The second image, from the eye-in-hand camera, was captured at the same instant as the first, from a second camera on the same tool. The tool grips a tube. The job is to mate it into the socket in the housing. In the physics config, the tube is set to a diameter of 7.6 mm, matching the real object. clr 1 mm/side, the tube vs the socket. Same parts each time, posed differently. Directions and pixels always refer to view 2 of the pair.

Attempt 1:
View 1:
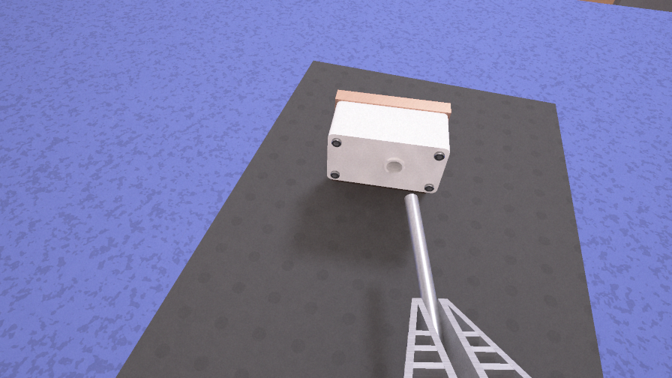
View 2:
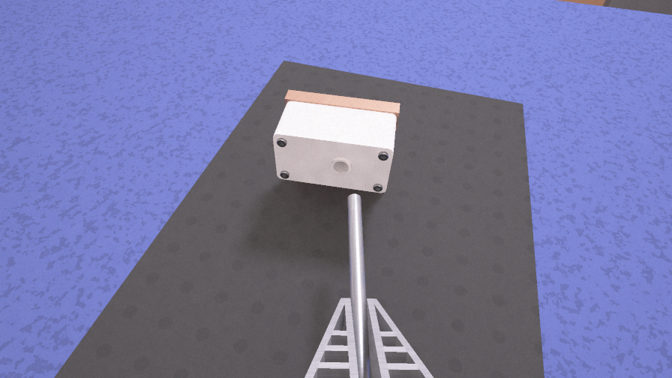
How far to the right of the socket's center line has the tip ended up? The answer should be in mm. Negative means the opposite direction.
11.1

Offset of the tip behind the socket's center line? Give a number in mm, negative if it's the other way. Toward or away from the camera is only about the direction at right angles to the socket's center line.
0.9

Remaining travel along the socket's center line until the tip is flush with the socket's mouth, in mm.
21.7 mm

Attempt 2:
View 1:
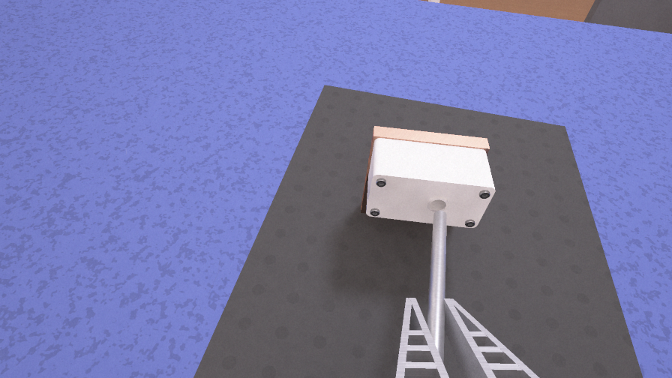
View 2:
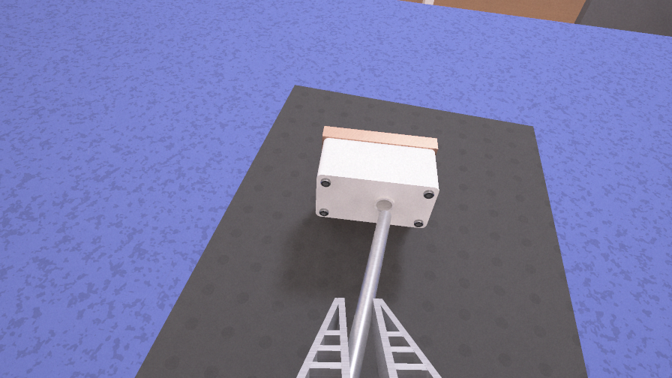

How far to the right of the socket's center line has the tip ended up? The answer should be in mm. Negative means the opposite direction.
0.7

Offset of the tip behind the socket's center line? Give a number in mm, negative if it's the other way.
-0.1

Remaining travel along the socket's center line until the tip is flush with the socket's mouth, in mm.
8.1 mm
